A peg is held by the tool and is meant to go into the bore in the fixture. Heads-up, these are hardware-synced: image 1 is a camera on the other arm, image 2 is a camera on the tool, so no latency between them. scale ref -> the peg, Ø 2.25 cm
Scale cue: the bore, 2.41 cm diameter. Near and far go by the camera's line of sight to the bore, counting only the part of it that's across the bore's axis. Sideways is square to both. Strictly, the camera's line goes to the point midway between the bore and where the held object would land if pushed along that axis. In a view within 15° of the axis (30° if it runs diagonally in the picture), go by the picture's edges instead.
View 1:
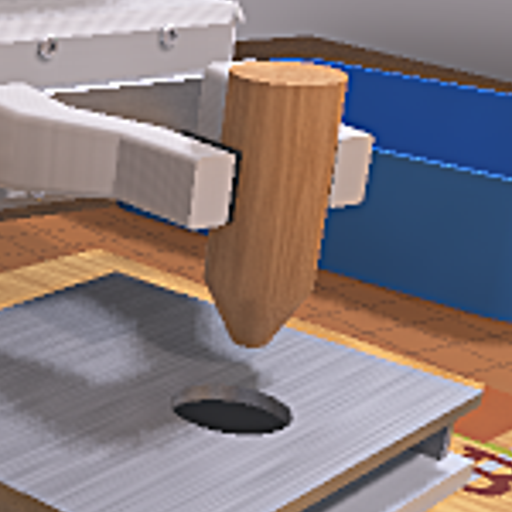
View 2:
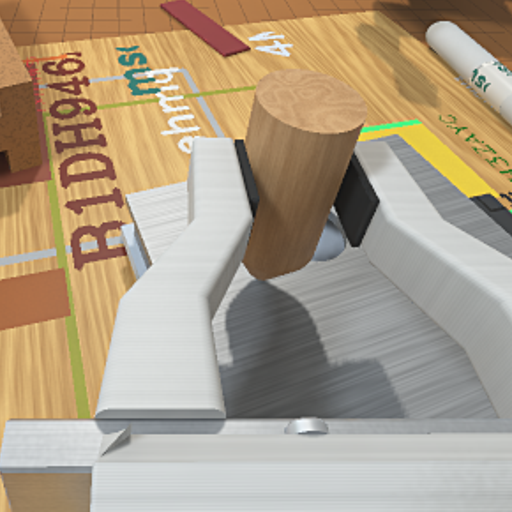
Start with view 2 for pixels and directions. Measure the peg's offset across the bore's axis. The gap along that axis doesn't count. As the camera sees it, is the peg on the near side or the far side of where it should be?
the near side

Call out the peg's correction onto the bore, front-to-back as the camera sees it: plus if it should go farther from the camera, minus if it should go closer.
+24.1 mm

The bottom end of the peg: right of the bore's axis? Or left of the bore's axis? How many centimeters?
0.88 cm left

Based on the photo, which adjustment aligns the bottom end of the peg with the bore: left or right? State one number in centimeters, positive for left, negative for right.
-0.88

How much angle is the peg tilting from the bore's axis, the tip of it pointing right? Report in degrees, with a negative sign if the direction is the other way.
-1
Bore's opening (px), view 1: (230, 408)
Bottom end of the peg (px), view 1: (249, 340)
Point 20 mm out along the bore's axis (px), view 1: (245, 315)
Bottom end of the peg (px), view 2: (260, 267)
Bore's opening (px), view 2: (306, 228)
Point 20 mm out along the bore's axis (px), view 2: (321, 182)
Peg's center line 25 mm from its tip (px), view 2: (279, 204)
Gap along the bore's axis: 0.52 cm
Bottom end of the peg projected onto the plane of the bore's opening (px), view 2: (257, 279)
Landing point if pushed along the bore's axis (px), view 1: (245, 363)

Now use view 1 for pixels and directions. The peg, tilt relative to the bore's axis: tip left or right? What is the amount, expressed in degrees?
1° right
